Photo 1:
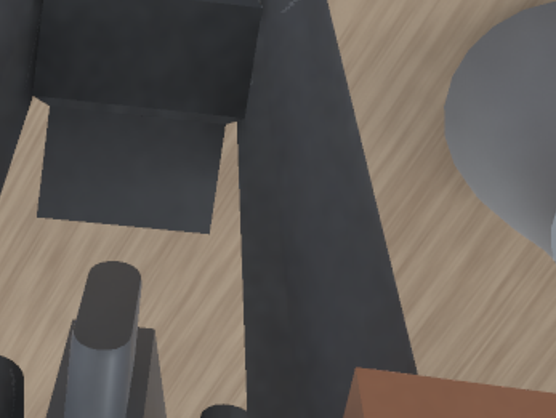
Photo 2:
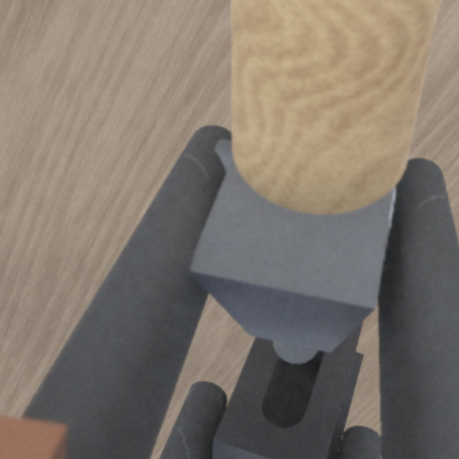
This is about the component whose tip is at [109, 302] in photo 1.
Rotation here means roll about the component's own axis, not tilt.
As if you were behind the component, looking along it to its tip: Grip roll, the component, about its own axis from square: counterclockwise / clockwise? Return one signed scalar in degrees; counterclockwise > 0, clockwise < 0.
-5
